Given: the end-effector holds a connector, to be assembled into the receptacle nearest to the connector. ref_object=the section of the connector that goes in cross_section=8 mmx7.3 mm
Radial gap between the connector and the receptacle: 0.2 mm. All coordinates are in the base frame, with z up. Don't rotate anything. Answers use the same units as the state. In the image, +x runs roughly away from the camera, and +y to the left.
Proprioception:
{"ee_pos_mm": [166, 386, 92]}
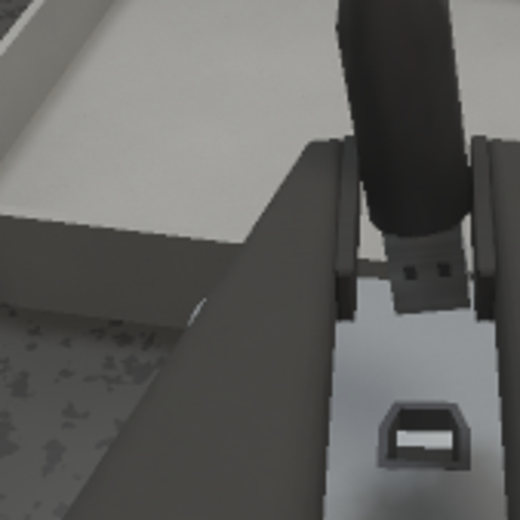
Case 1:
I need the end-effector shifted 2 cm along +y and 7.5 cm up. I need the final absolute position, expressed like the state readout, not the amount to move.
[166, 406, 167]

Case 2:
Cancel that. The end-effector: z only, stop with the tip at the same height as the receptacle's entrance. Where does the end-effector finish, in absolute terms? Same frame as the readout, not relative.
[166, 386, 72]
